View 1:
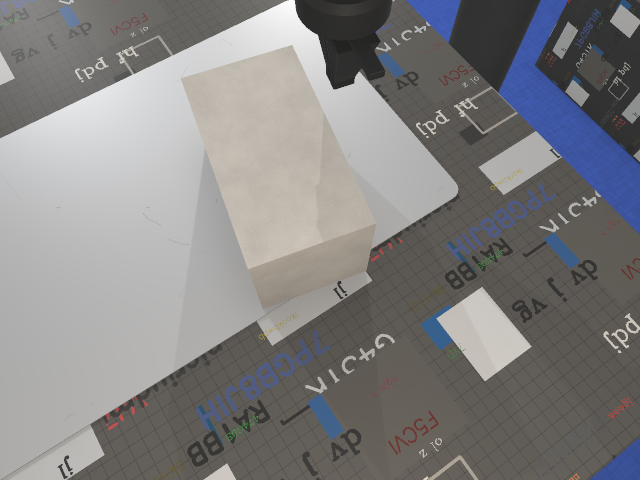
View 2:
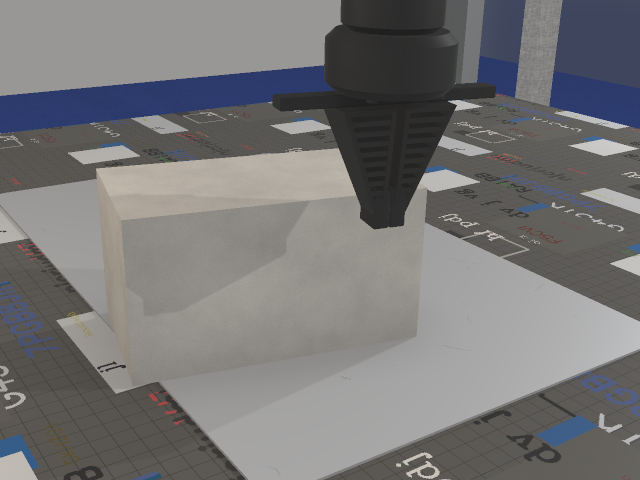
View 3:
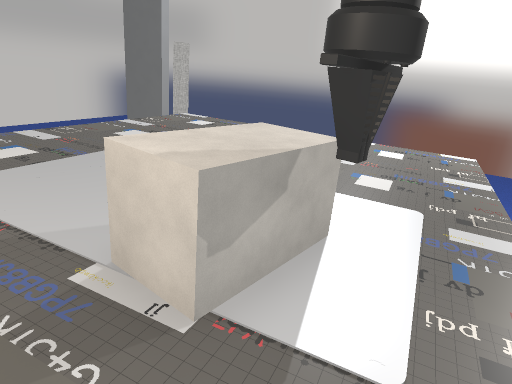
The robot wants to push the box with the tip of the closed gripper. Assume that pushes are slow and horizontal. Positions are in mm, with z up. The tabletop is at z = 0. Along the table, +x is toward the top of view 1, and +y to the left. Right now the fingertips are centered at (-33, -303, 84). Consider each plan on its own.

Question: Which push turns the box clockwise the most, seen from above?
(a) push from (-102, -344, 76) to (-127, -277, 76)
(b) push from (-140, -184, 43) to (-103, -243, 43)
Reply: (a)
